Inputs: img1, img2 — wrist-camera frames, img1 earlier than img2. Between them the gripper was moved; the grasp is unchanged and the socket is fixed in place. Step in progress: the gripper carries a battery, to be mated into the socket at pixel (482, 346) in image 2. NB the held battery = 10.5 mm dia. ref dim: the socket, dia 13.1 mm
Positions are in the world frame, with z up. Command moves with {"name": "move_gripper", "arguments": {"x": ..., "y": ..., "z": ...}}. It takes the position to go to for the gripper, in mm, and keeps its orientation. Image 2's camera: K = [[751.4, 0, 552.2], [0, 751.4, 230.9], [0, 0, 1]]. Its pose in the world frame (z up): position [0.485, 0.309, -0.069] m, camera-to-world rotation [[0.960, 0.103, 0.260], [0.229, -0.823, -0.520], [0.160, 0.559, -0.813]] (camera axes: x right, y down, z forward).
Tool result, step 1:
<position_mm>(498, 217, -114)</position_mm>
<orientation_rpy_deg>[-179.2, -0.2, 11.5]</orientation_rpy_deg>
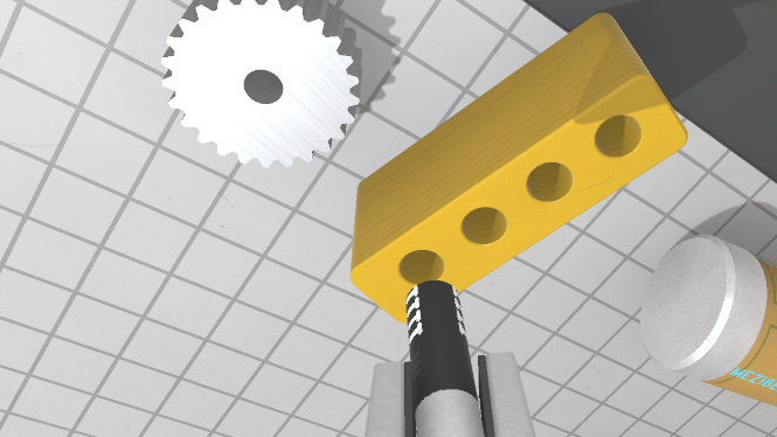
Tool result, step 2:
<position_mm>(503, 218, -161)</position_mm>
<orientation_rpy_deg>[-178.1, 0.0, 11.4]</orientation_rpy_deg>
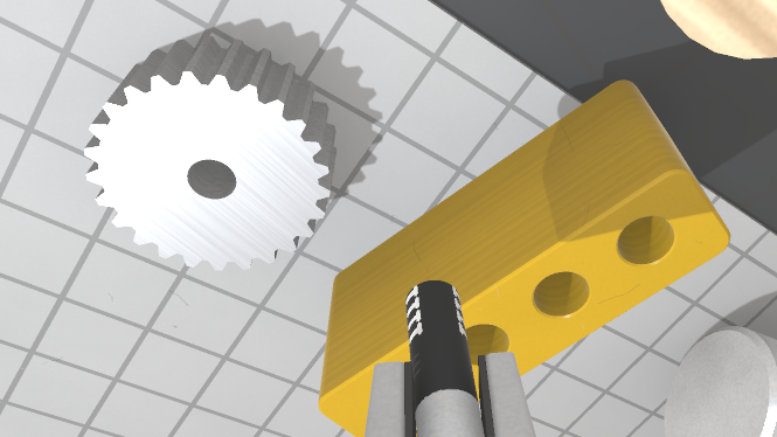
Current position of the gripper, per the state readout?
(503, 218, -161)
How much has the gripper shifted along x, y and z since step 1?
(5, 1, -47)
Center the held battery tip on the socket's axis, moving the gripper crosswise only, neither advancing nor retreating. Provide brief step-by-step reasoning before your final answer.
Now at (503, 218, -161)
Move by (16, -25, 0)
x: 503 + 16 = 519
y: 218 - 25 = 193
z: -161 + 0 = -161
=> {"name": "move_gripper", "arguments": {"x": 519, "y": 193, "z": -161}}
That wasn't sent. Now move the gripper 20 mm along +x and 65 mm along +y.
{"name": "move_gripper", "arguments": {"x": 523, "y": 283, "z": -161}}
